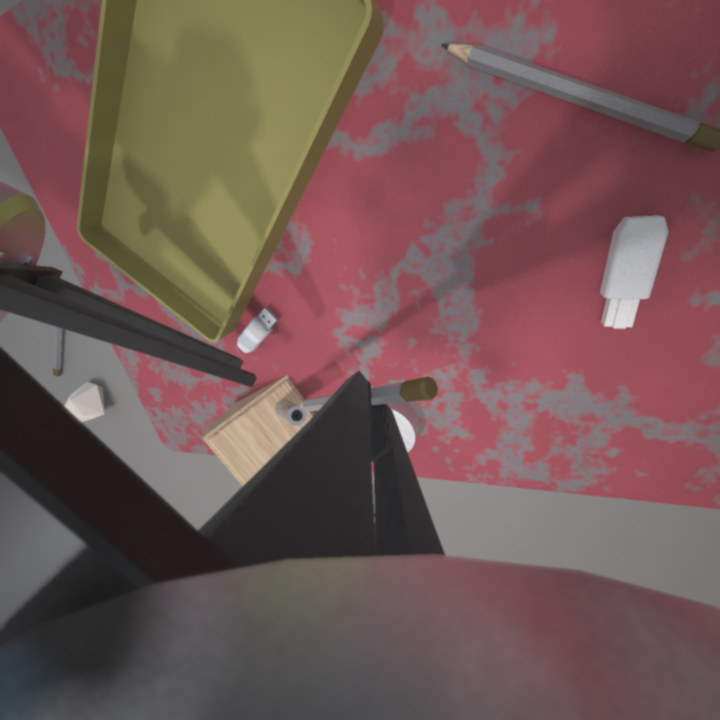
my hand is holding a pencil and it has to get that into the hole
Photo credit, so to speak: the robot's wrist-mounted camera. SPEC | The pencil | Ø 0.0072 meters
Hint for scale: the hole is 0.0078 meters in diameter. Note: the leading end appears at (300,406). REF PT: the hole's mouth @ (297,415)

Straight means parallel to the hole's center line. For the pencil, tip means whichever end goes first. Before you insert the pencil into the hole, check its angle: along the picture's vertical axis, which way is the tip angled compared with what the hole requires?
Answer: Down

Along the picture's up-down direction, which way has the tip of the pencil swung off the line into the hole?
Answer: Downward

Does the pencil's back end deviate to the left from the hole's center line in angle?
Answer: No

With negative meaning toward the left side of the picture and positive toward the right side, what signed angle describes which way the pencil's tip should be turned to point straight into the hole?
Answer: +6.0°

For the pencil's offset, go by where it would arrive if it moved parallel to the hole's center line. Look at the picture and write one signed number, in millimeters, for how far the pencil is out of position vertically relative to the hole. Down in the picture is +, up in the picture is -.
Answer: -7.4 mm

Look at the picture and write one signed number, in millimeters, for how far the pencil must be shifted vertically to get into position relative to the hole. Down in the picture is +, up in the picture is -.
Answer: +7.4 mm

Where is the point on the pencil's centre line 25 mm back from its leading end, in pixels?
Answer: (315,404)

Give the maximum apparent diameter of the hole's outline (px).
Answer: 12

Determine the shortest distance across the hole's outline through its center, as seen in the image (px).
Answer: 12

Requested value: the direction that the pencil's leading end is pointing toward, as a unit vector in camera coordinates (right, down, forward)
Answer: [-0.48, 0.16, 0.86]

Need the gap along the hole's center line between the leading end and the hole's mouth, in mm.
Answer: 13.0

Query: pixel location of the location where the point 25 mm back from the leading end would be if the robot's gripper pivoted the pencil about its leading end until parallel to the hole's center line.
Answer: (311,411)

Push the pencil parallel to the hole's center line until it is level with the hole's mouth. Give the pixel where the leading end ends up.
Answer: (295,404)

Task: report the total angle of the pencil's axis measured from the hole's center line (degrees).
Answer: 10.3
